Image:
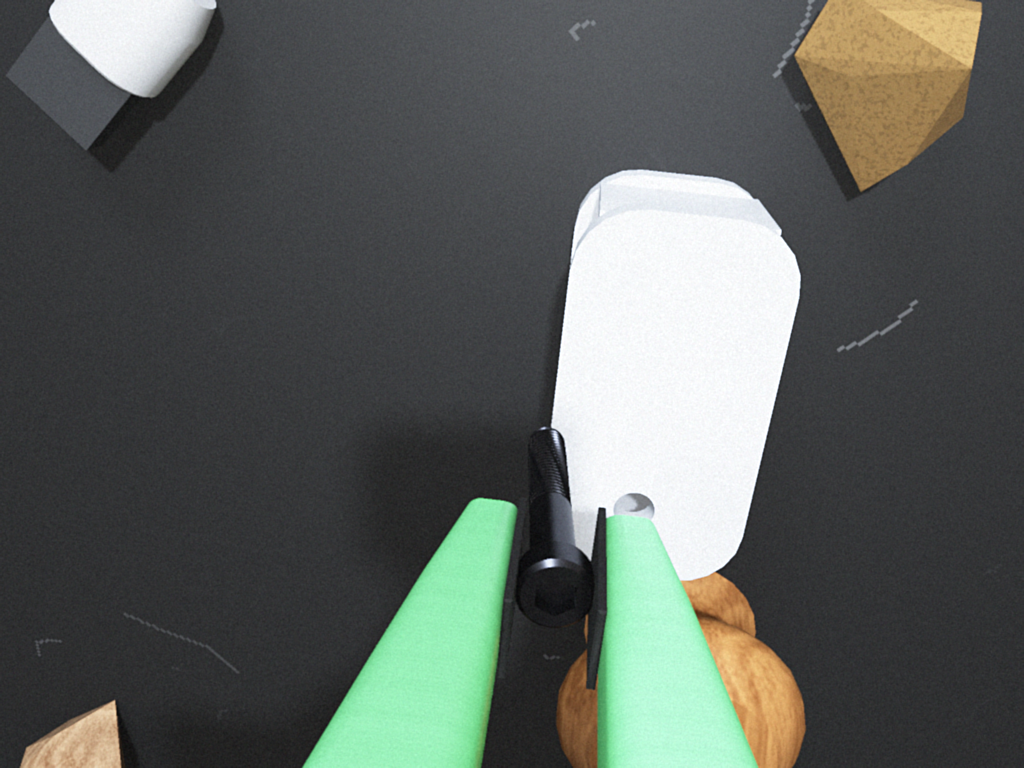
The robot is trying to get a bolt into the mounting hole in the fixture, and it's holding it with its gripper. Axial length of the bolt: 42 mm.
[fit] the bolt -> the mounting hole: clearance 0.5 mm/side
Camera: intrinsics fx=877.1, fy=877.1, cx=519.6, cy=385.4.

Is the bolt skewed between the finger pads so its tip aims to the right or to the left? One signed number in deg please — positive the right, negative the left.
-4

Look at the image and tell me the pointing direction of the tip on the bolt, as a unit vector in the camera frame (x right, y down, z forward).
[0.00, -0.35, 0.94]

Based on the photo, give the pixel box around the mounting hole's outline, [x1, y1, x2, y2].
[613, 492, 655, 527]

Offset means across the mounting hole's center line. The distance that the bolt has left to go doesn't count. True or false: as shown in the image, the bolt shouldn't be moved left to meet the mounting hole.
True

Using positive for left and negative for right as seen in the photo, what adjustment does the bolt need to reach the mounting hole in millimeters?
-15 mm

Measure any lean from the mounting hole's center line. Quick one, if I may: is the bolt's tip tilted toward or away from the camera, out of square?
Away

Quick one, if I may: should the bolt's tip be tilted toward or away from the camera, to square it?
Toward

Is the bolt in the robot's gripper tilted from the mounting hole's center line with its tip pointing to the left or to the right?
Left

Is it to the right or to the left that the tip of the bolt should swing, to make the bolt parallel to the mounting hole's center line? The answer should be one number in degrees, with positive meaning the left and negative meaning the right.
-5

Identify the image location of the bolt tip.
(546, 443)

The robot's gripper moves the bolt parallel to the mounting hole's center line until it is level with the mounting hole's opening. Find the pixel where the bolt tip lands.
(548, 429)

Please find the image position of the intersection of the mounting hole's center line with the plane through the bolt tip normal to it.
(635, 526)

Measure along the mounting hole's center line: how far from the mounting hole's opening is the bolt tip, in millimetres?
5 mm

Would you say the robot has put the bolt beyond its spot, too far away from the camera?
No

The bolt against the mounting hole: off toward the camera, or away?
toward the camera

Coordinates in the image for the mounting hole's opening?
(634, 510)

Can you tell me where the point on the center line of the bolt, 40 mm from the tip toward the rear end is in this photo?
(554, 585)
